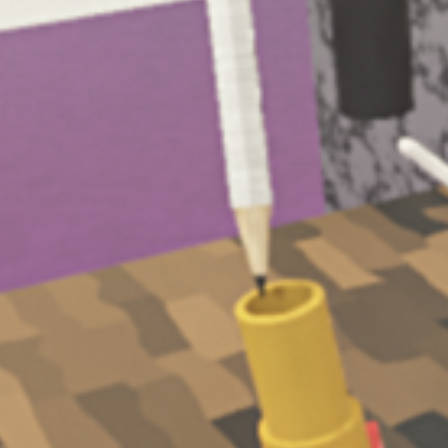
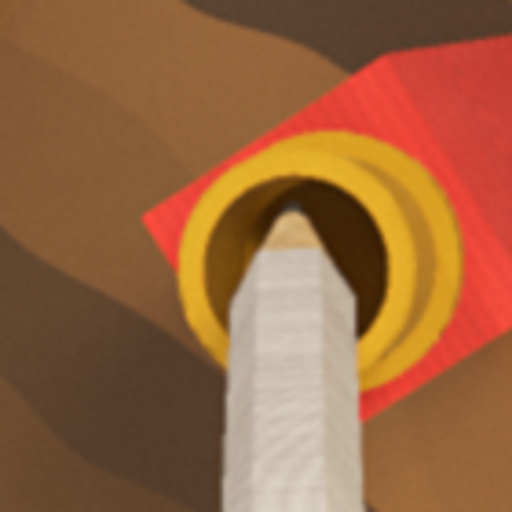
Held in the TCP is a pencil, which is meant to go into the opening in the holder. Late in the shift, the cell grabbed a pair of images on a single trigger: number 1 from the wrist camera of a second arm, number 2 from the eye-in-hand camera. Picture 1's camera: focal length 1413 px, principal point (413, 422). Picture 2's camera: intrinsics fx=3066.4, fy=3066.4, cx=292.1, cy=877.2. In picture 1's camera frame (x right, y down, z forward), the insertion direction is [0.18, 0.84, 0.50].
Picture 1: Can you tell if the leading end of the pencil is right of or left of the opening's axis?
left
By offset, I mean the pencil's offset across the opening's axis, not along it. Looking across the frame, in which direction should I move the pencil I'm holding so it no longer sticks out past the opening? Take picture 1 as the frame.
To the right.
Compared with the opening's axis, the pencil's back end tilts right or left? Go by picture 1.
right
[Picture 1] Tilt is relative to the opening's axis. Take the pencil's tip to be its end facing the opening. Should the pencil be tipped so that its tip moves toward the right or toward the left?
Its tip should move toward the right.
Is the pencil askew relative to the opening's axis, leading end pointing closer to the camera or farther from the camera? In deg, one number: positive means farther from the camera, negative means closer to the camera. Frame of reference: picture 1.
-19.8
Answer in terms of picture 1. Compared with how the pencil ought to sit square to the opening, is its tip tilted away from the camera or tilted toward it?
Toward it
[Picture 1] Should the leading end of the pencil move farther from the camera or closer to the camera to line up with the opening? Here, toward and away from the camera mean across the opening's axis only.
farther
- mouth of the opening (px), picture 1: (278, 300)
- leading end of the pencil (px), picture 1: (262, 296)
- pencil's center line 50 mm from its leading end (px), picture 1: (234, 51)
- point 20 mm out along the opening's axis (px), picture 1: (256, 213)
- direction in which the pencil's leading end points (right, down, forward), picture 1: [0.09, 0.98, 0.17]
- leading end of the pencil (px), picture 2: (292, 207)
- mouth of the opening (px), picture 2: (296, 271)
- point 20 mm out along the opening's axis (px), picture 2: (269, 276)
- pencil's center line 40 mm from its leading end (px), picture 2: (292, 418)
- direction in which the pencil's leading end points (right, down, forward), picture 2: [0.00, -0.54, 0.84]
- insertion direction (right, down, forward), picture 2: [0.10, -0.21, 0.97]
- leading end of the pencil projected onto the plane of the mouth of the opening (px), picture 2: (296, 207)
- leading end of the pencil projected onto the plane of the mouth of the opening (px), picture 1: (266, 311)
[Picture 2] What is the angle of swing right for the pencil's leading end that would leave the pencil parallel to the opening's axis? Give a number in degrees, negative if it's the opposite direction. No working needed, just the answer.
5.5
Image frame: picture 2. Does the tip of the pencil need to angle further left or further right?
Further right
